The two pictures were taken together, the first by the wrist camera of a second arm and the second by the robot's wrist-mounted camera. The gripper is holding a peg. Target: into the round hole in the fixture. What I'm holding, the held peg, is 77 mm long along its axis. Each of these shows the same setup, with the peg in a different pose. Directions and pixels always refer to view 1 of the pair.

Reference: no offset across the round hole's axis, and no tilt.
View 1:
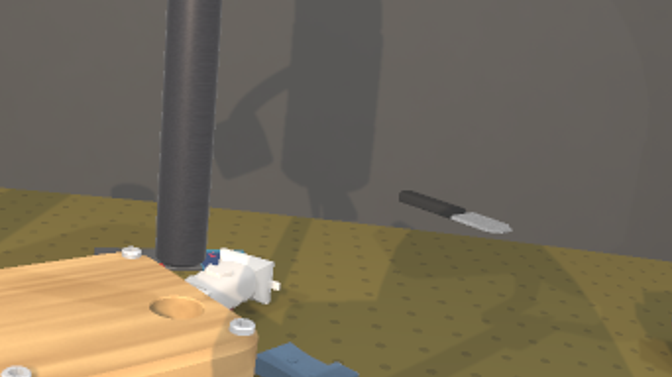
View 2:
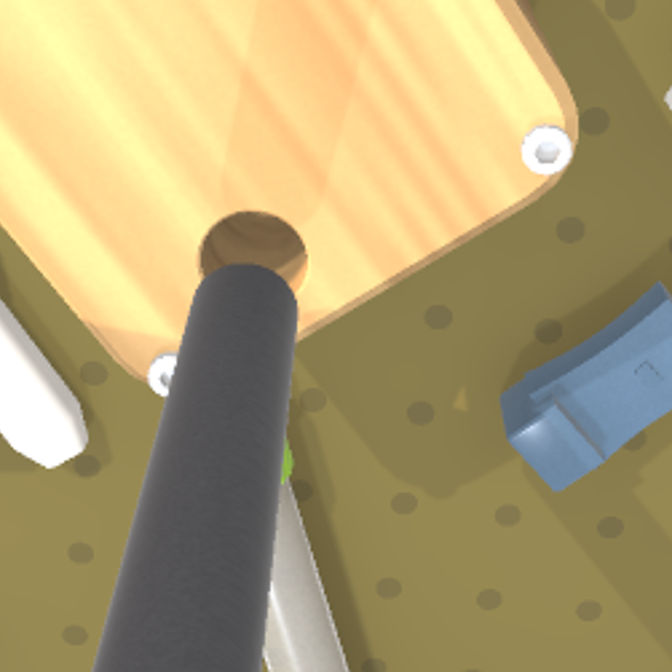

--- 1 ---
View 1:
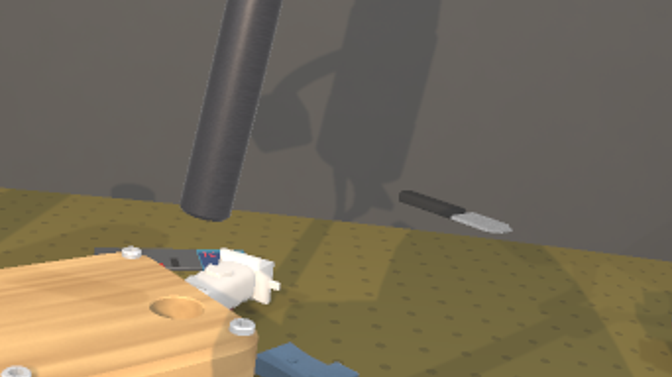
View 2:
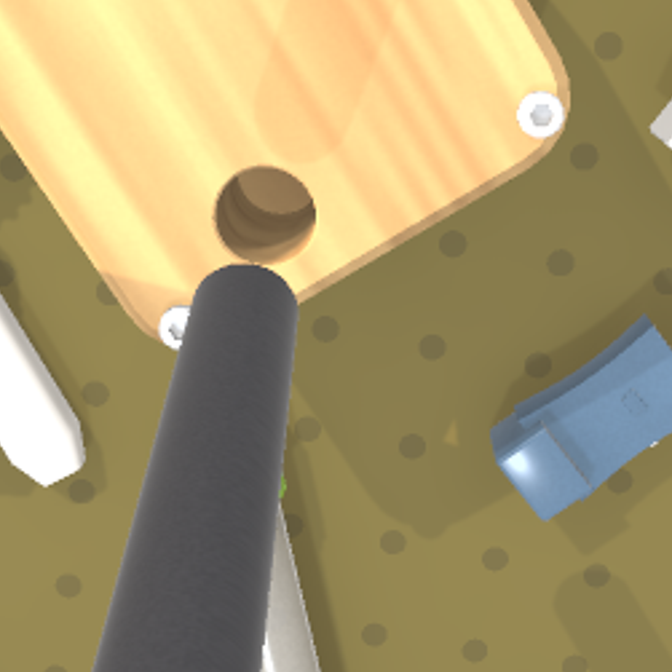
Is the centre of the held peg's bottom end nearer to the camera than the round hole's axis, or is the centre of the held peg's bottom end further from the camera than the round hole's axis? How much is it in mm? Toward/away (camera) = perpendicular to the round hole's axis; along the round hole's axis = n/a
0.3 mm nearer
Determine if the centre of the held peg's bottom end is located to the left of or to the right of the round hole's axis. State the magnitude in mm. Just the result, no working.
4.5 mm right
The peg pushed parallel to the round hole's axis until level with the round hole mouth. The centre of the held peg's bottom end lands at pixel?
(197, 308)
